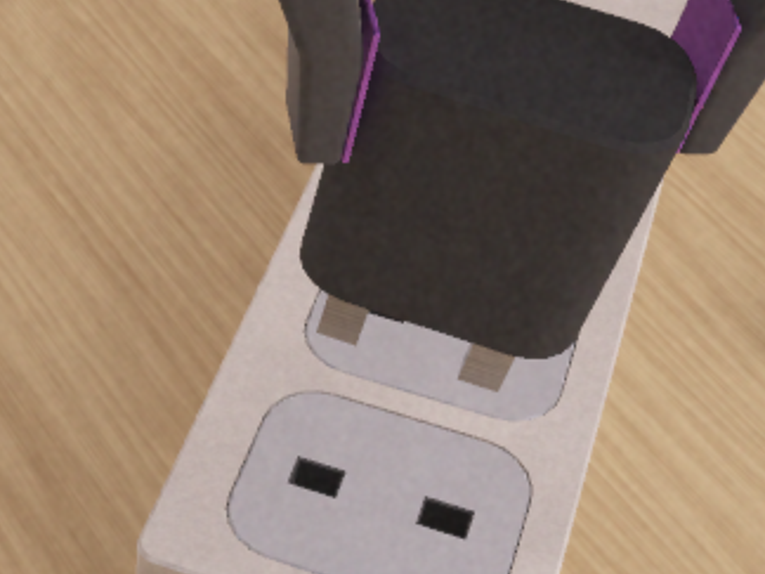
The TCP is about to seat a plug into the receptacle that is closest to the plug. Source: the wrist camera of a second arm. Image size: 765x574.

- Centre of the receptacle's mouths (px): [380, 497]
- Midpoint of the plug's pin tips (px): [408, 355]
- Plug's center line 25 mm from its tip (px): [457, 236]
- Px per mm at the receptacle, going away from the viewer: 4.8
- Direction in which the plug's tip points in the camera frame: [-0.11, 0.56, 0.82]
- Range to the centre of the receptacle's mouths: 24.9 cm
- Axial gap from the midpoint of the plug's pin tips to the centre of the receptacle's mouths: 30.4 mm
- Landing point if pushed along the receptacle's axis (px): [376, 478]
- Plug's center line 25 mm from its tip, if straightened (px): [440, 231]

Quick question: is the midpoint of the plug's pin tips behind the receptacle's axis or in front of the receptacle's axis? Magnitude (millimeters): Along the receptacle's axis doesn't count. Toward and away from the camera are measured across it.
Behind, 3.6 mm

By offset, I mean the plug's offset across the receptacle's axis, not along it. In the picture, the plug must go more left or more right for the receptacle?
More right

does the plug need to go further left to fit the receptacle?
no

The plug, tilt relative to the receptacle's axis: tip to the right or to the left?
Left

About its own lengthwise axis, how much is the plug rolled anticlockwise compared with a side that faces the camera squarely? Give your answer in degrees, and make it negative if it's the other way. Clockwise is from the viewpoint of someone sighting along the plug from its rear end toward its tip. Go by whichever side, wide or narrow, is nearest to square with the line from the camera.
4

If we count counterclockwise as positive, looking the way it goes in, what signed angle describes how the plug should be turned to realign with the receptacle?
-3°

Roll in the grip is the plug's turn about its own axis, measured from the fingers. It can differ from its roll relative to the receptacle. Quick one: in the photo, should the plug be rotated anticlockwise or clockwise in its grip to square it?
It should be rotated anticlockwise in its grip.
